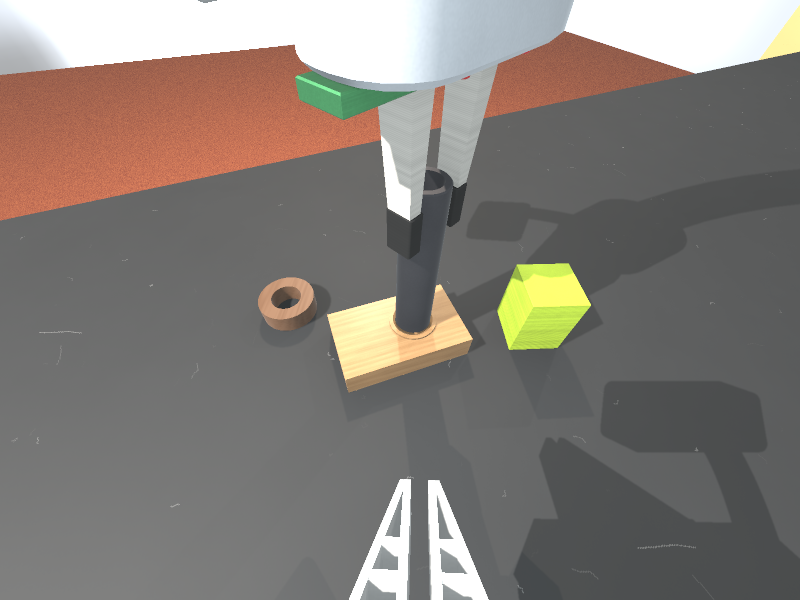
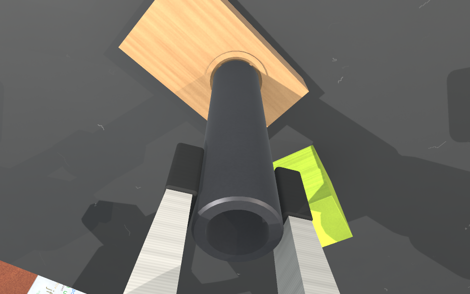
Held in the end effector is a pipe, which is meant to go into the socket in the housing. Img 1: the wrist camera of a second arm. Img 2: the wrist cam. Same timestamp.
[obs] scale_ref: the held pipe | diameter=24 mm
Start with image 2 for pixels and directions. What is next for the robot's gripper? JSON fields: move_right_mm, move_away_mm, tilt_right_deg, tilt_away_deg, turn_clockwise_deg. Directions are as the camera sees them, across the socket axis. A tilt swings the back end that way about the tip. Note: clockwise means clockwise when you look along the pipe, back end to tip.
{"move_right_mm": 0.0, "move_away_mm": 0.0, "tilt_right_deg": 0, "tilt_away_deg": 0, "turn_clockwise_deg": 0}
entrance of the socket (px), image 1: (412, 318)
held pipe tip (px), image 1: (412, 318)
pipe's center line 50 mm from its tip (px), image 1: (417, 267)
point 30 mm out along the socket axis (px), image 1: (415, 290)
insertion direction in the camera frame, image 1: [-0.02, 0.63, 0.78]
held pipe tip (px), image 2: (236, 82)
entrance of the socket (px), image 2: (236, 82)
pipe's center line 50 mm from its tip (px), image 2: (236, 129)
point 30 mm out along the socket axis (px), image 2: (236, 107)
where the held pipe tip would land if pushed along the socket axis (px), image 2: (236, 82)
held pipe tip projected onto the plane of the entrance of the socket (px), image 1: (412, 318)
